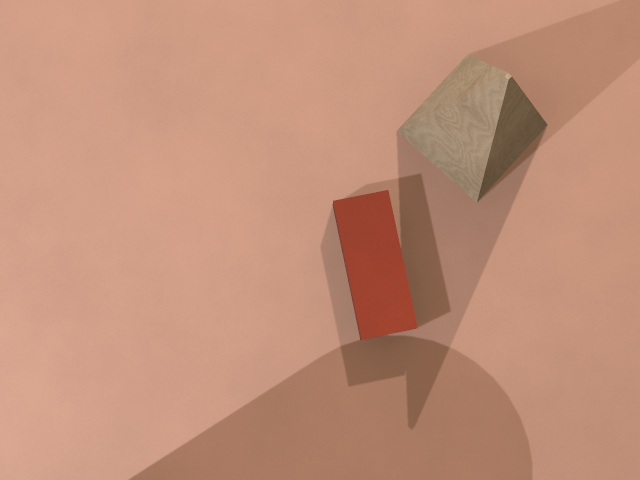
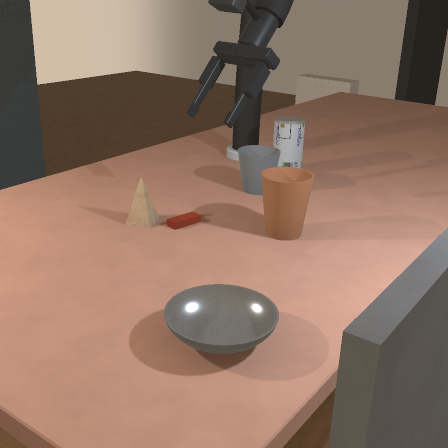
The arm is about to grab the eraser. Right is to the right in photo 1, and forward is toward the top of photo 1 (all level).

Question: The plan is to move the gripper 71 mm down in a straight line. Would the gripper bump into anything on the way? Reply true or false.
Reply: false
